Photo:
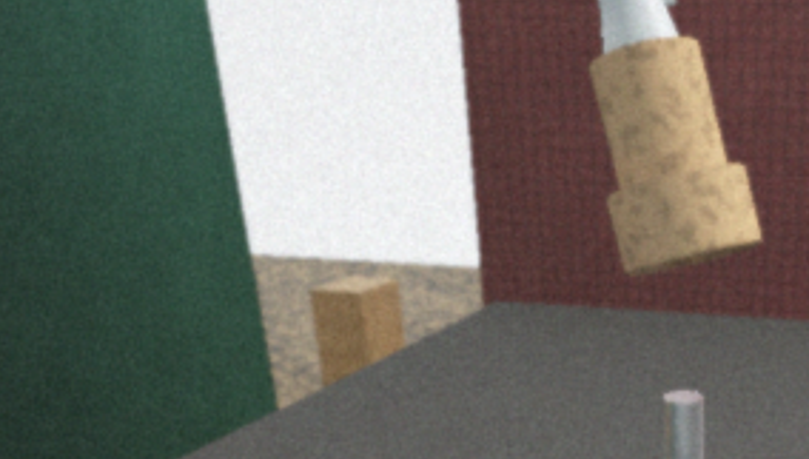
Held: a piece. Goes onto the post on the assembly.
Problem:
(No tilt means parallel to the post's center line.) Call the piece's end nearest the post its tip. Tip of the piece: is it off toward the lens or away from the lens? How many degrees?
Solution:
Toward the lens, 14°
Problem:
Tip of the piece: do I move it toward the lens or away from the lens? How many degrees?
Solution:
Away from the lens, 14°
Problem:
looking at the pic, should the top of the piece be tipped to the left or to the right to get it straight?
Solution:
right
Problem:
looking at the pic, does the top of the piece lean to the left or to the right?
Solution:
left
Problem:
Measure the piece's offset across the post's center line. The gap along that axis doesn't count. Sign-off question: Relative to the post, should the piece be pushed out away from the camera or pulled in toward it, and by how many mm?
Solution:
Out away from the camera, 2 mm
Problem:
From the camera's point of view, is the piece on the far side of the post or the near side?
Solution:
The near side
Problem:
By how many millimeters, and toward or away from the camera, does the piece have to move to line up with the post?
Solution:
2 mm away from the camera.
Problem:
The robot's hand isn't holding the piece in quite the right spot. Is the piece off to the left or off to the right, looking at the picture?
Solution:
It's off to the right.
